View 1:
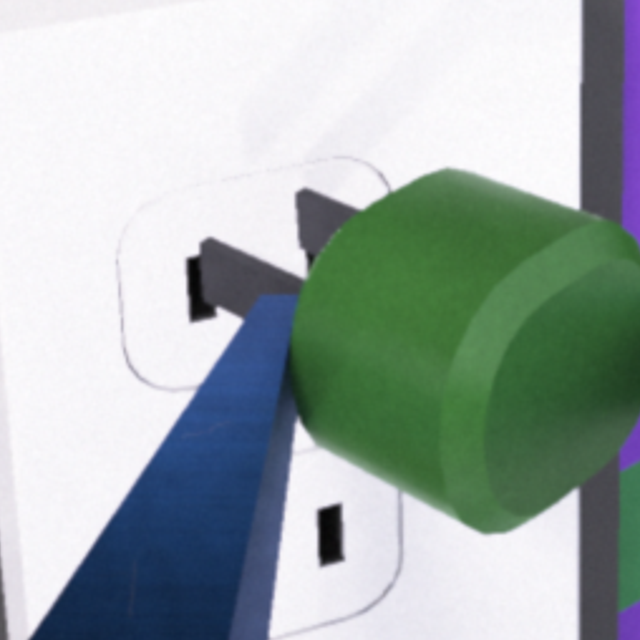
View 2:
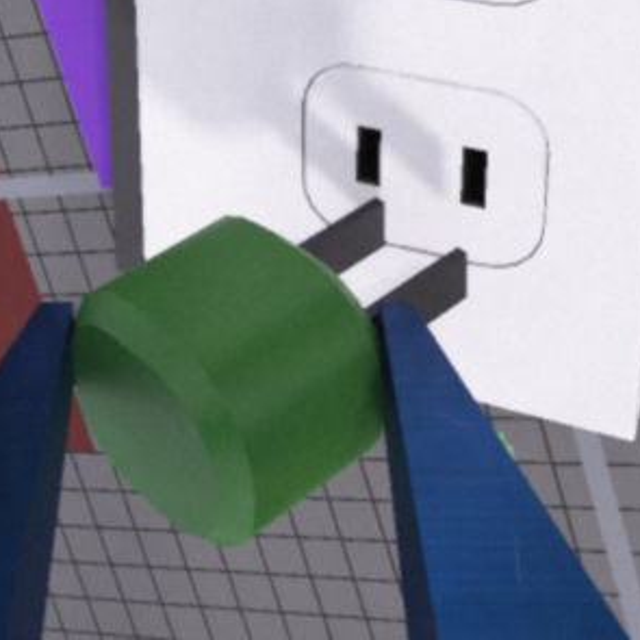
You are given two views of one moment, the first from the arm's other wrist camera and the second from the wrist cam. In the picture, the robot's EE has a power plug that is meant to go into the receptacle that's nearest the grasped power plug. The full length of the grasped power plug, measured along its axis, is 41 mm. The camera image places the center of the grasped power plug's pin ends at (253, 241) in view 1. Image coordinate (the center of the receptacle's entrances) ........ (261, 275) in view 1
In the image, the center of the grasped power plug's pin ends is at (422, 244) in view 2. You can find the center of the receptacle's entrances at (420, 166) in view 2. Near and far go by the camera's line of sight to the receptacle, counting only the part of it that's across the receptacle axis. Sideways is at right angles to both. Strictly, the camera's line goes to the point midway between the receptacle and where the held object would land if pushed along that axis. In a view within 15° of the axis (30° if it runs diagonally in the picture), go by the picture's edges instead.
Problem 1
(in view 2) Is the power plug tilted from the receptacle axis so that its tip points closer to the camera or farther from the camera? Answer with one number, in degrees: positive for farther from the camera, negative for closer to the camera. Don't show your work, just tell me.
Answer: -14
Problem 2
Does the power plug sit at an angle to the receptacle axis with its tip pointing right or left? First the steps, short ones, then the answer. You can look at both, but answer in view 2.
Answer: Tip at (422, 244)
30 mm back along its center line: (226, 372)
If it were straight, that would be at (341, 412)
The difference has a component of 122.7 px left
At about 10.05 px/mm, that's 122.7 / 10.05 = 12.2 mm
Its back end leans asin(12.2 / 30) = 24° that way, so its tip points right
So: right
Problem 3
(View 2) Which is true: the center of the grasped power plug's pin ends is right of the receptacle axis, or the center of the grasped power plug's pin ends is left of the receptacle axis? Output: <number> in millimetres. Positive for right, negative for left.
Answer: 4.2
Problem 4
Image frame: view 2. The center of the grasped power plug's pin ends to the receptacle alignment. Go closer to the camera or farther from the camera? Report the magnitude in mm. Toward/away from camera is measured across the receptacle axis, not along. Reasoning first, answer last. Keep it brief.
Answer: View 2: tip at (422, 244), receptacle at (420, 166)
View 1: tip at (253, 241), receptacle at (261, 275)
Let g be the gap along the axis, d the offset away from view 2's camera, and s the offset to the right in view 2
s ≈ 4.2 mm
In view 2 it looks 7.7 mm out along the axis: 0.57 g + 0.82 d - 0.02 s = 7.7
In view 1 it looks -3.3 mm out along the axis: 0.57 g - 0.63 d - 0.53 s = -3.3
Solving: g = 4.9 mm, d = 6.1 mm
So: 6.1 mm closer
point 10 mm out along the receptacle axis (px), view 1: (286, 327)
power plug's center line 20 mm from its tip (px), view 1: (396, 305)
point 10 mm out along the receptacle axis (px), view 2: (396, 212)
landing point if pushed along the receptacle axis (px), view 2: (433, 222)
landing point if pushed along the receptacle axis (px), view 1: (241, 217)
